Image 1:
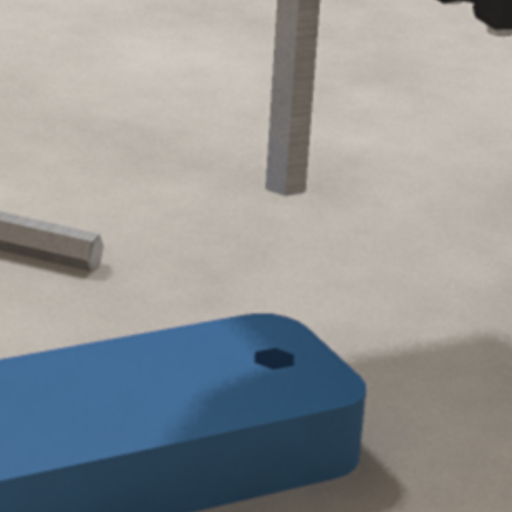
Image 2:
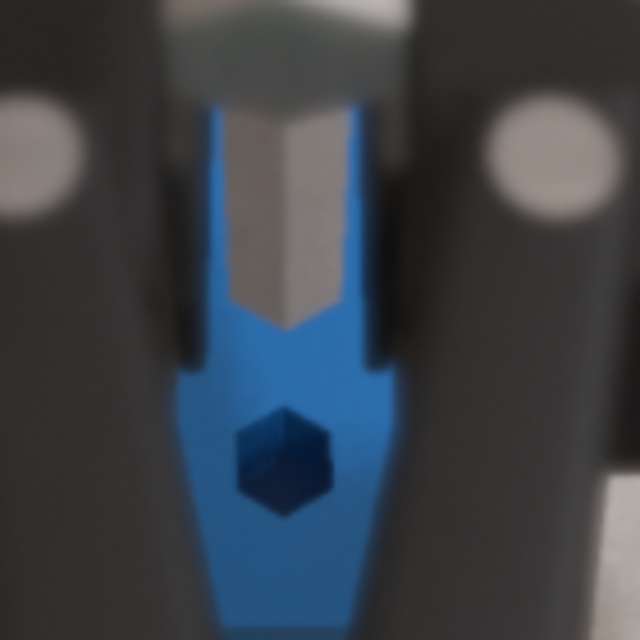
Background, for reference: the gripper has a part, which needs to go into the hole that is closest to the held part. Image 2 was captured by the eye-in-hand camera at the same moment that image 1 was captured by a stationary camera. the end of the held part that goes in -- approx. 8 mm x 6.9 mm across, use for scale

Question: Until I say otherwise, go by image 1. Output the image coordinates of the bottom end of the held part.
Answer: [285, 188]
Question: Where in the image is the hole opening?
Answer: [274, 358]
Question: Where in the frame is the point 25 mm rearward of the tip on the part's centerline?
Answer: [295, 45]
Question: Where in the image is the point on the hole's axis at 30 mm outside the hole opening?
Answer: [285, 204]
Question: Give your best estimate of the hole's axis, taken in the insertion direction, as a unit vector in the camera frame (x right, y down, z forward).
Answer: [-0.11, 0.82, 0.57]
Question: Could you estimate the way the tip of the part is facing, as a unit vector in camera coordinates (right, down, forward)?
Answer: [-0.11, 0.82, 0.57]
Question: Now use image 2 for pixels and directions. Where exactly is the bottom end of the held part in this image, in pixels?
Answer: [284, 271]
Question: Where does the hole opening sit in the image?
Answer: [283, 461]
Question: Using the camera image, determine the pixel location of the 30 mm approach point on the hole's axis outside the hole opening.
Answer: [283, 293]
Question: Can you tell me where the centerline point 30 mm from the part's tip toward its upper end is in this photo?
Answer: [285, 32]
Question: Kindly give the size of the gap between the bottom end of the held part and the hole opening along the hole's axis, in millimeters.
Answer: 33.0 mm
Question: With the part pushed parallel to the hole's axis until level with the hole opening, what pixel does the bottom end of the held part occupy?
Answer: [284, 459]
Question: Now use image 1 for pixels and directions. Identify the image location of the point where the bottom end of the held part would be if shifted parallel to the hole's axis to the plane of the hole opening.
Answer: [273, 358]
